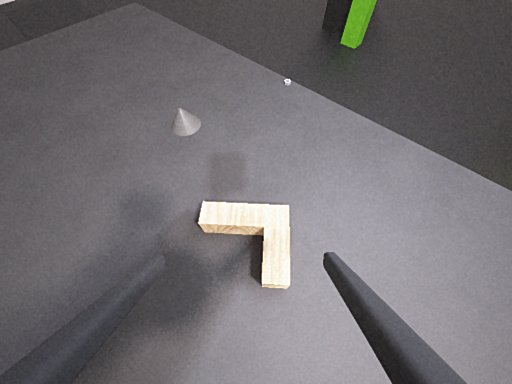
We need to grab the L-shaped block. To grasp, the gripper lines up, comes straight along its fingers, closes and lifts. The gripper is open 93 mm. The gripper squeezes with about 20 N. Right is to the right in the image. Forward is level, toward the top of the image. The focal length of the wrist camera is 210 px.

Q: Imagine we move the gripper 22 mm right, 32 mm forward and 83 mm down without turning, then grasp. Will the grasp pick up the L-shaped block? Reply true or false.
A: true

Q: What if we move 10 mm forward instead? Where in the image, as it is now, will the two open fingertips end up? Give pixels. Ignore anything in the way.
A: (168, 245) and (320, 243)

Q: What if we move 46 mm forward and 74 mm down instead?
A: (204, 230) and (297, 229)
